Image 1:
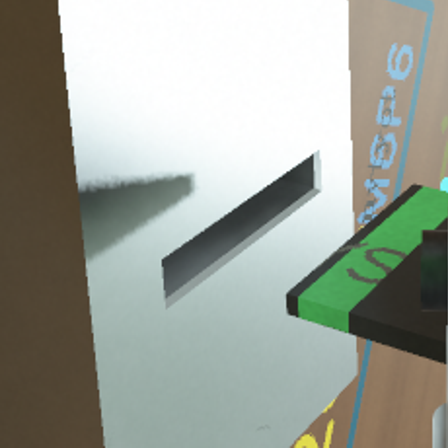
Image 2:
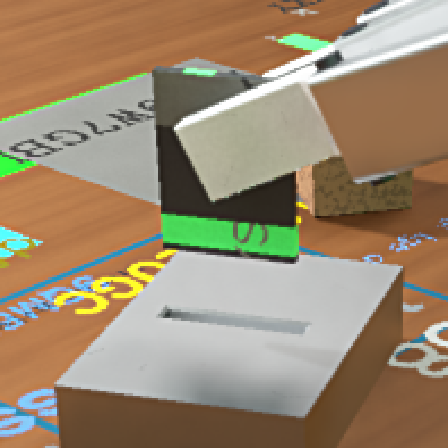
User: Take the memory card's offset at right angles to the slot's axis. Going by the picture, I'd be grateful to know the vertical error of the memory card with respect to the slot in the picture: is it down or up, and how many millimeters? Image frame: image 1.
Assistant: Up, 0.7 mm

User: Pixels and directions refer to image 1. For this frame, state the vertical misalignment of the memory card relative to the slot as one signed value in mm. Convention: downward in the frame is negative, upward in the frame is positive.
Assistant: +0.7 mm

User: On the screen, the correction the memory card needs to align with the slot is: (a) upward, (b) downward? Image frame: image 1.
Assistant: (b) downward

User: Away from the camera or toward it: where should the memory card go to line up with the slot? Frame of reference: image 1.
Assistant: Away from it

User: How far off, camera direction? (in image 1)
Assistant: 0.9 mm too close to the camera.

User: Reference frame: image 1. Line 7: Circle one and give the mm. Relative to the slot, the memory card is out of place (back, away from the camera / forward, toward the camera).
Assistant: Forward, toward the camera, 0.9 mm
